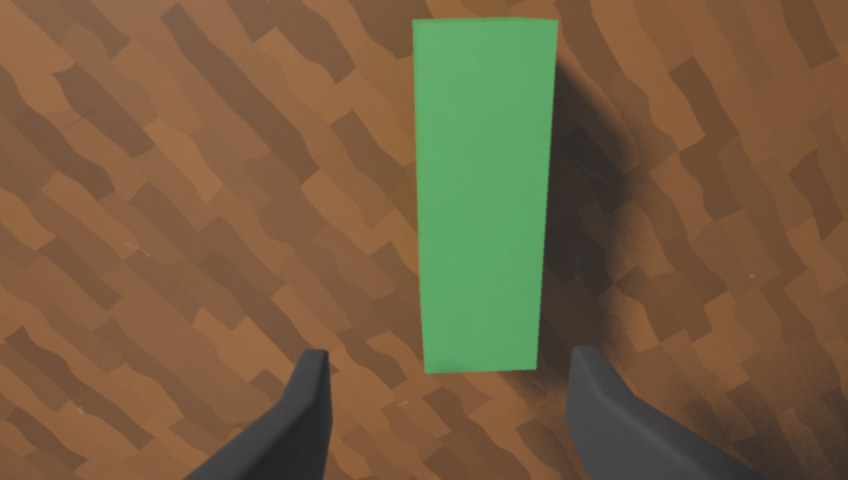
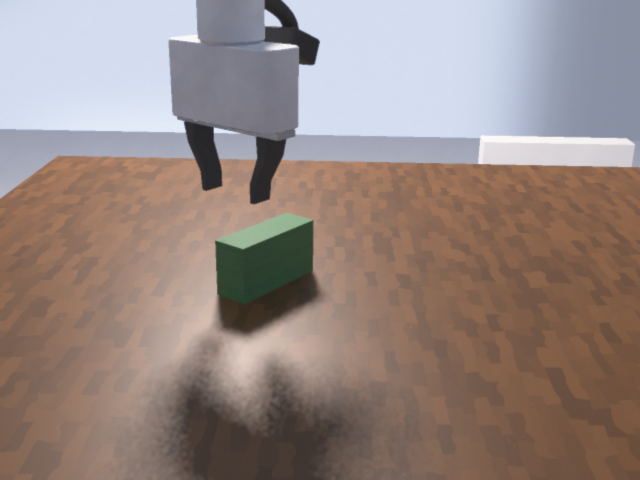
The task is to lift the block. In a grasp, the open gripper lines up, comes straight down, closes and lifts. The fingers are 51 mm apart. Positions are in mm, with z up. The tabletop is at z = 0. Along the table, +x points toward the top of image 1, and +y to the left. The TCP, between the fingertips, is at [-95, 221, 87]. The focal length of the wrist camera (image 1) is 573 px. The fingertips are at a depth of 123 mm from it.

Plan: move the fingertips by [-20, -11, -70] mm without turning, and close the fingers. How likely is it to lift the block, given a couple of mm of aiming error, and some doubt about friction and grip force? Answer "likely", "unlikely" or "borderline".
likely
